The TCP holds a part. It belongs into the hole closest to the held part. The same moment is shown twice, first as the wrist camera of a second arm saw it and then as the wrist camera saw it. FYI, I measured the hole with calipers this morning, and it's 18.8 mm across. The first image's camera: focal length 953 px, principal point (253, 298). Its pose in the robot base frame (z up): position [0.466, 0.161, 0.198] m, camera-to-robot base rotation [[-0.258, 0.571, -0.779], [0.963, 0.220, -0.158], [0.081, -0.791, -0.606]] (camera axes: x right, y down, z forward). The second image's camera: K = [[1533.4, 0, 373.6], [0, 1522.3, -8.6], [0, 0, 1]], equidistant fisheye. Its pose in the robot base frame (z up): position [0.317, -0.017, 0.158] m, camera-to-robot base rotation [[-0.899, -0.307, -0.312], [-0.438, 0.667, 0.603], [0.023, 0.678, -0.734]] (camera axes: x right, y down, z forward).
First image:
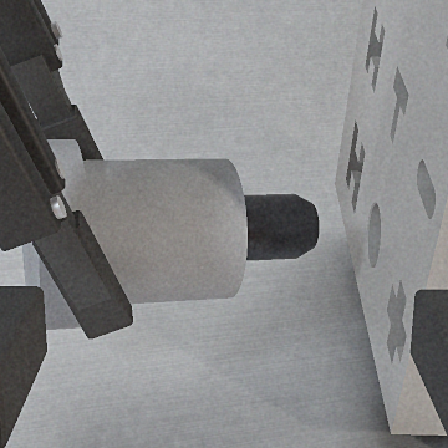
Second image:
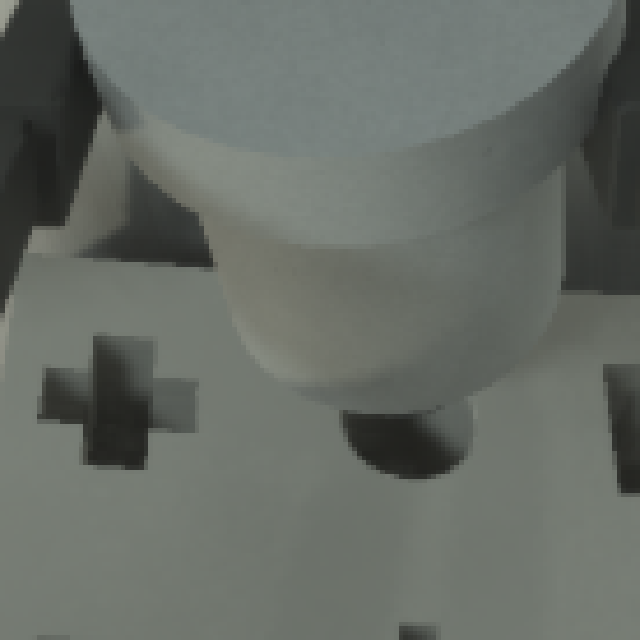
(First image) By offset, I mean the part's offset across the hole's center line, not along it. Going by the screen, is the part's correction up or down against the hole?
The correction is down on the screen.
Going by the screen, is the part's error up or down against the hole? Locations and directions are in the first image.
The error is up on the screen.
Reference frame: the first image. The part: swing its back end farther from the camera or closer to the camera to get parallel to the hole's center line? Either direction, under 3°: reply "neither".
Farther
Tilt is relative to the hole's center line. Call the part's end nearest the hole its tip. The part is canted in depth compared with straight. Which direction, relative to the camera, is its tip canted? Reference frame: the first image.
Away from the camera
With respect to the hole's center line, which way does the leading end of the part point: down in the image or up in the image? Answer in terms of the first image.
Up
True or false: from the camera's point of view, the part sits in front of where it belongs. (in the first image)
True
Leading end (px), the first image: (310, 225)
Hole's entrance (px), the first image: (373, 235)
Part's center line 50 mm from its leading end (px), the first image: (137, 231)
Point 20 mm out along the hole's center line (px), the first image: (305, 232)
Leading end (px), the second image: (408, 372)
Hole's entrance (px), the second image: (409, 419)
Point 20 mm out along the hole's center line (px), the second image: (434, 340)
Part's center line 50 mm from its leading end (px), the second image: (373, 133)
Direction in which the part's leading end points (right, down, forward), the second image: [0.09, 0.69, 0.72]
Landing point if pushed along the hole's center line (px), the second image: (386, 447)
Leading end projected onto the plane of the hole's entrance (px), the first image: (377, 228)
